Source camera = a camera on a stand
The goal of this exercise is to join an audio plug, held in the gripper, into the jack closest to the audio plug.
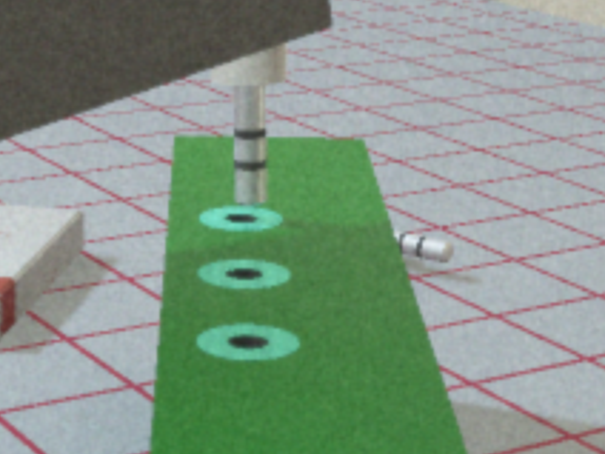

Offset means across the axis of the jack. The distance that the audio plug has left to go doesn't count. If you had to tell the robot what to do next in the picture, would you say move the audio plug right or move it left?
I'd say move it left.
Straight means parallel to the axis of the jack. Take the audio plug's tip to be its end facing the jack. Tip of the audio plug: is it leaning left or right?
Right.
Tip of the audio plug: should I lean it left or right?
Left.
